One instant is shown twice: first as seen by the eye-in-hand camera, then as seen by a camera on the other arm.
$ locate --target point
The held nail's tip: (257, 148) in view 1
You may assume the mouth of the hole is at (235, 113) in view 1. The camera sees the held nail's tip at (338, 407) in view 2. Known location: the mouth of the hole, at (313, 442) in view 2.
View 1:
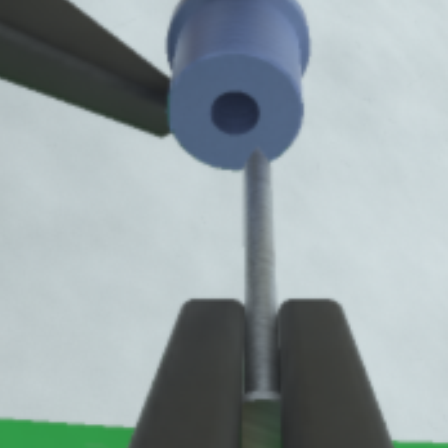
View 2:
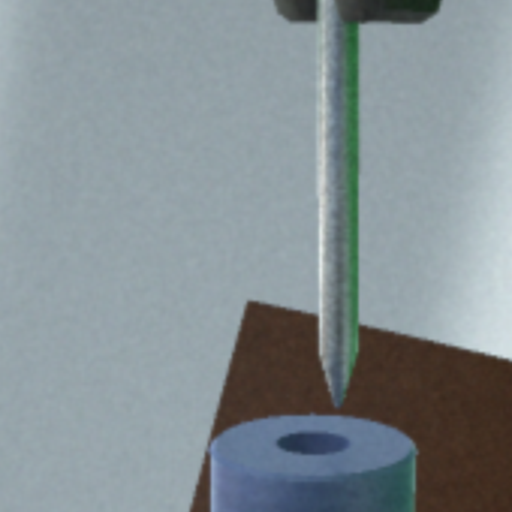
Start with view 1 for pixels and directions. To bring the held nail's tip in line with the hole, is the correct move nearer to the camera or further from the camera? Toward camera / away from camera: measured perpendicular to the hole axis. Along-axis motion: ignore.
Nearer
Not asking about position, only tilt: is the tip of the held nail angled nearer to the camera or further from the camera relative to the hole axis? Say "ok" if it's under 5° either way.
ok
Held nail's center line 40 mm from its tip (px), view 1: (261, 368)
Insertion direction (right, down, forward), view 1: [0.01, -0.57, 0.82]
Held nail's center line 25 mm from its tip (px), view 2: (338, 100)
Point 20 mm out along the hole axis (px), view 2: (314, 191)
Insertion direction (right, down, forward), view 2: [0.00, 0.92, 0.40]
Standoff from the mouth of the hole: 1.7 mm
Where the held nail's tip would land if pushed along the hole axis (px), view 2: (337, 427)
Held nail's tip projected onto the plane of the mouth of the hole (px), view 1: (257, 141)
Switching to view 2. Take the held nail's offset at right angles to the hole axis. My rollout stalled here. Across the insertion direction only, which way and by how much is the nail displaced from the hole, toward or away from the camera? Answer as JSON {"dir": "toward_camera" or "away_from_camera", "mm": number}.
{"dir": "away_from_camera", "mm": 4.2}
